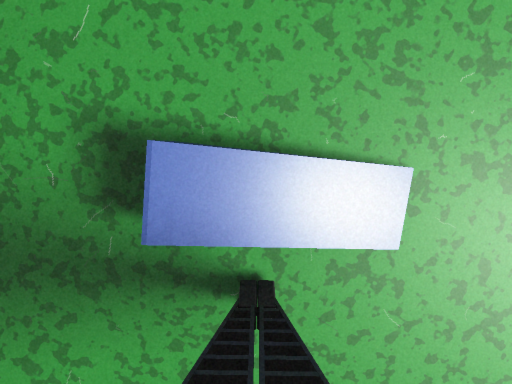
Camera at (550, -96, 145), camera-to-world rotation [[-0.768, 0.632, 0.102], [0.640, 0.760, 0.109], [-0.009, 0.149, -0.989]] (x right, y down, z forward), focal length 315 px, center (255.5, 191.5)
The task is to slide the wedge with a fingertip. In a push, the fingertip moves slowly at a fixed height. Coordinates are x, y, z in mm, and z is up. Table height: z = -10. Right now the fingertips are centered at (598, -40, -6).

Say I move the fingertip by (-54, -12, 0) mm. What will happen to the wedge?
It slides, and turns counterclockwise by about 25° (seen from above).
